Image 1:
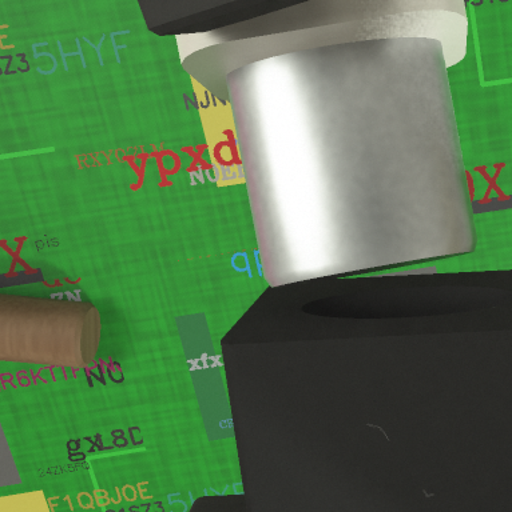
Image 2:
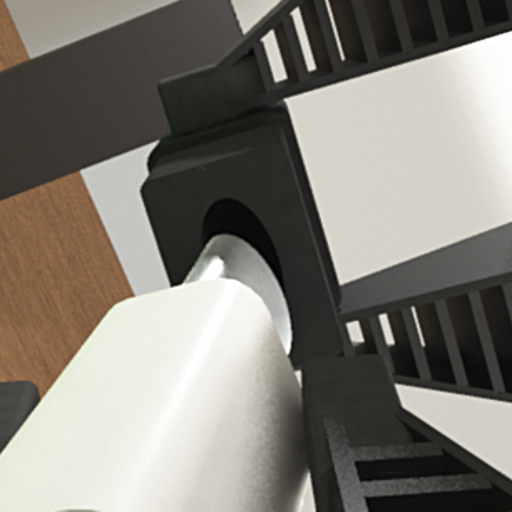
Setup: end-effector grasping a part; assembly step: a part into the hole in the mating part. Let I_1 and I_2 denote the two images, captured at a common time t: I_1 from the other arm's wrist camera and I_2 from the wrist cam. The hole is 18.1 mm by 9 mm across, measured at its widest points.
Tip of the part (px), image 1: [373, 269]
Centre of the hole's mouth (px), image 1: [409, 301]
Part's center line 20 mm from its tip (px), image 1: [328, 29]
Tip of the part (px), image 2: [249, 298]
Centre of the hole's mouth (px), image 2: [243, 269]
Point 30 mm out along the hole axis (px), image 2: [236, 367]
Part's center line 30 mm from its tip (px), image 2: [170, 467]
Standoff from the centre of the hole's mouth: 2.9 mm
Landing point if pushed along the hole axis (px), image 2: [249, 290]
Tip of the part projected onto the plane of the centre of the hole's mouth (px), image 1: [377, 303]
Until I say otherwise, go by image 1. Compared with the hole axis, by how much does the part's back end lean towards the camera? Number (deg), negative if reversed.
-16.3
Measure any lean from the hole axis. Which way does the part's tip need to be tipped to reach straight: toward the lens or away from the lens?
Away from the lens, by 16.3°.
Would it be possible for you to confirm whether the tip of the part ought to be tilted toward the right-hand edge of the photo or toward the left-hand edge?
It ought to be tilted toward the left-hand edge.
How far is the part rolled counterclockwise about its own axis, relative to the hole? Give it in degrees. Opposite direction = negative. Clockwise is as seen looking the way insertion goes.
4.1
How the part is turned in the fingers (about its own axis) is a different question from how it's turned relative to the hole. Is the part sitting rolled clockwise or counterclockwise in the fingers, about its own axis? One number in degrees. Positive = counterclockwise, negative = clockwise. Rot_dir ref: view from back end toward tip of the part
18.3
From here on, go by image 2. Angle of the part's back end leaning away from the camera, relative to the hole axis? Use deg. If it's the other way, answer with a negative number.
12.4
